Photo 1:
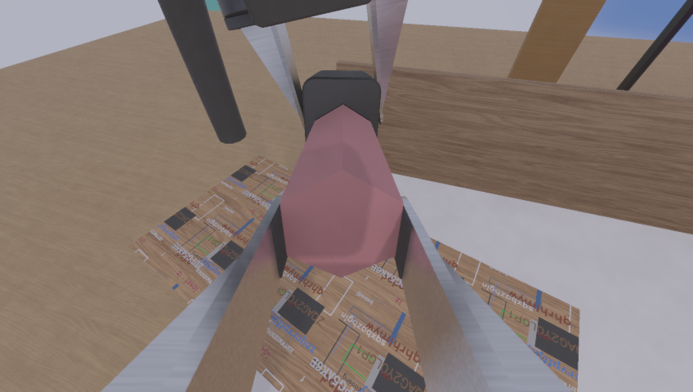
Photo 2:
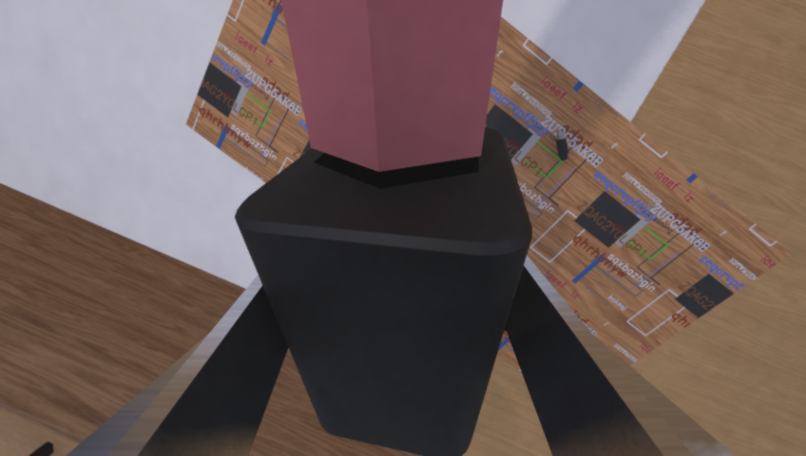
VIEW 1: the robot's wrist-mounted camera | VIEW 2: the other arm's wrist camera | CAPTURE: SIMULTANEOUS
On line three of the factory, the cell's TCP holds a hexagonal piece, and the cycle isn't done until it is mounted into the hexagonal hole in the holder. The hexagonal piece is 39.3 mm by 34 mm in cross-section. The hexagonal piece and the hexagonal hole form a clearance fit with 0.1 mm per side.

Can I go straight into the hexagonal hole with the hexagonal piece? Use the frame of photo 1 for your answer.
Yes. It's lined up and straight, so slide it straight in.
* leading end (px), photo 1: (342, 137)
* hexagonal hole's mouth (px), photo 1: (342, 135)
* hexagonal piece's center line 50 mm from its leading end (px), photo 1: (342, 168)
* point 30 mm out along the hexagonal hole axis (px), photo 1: (342, 151)
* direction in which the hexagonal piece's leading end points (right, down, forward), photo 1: [0.00, -0.50, 0.87]
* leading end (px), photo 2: (401, 136)
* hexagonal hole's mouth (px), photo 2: (401, 150)
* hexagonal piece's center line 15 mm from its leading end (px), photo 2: (399, 58)
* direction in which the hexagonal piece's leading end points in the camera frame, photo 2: [0.02, 0.82, 0.57]
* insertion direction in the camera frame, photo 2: [0.02, 0.82, 0.57]
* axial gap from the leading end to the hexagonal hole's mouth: 0.31 cm
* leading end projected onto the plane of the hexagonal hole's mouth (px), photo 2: (401, 150)
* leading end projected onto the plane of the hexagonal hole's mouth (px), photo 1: (342, 135)
